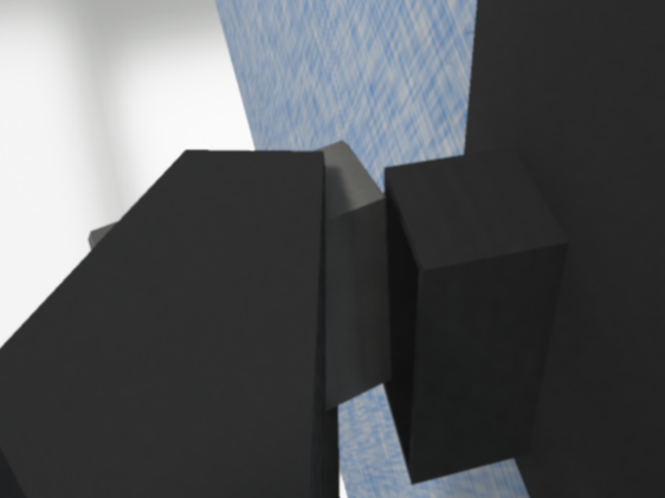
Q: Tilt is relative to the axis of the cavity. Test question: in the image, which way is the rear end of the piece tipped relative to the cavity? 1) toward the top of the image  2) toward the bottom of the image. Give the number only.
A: 2
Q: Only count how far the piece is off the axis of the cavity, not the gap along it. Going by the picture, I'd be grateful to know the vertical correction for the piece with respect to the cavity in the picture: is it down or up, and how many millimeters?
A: Down, 9 mm
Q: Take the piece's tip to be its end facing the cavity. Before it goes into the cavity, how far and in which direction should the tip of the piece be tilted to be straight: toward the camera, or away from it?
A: 5.2° toward the camera
